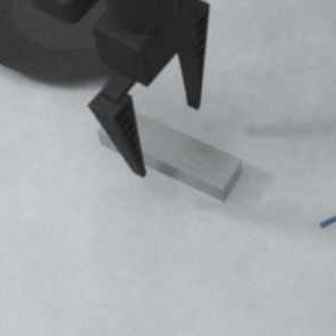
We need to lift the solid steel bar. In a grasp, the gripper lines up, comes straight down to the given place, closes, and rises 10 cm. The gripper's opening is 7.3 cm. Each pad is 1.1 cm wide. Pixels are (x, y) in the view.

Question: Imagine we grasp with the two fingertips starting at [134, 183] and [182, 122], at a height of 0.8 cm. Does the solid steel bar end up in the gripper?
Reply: Yes.
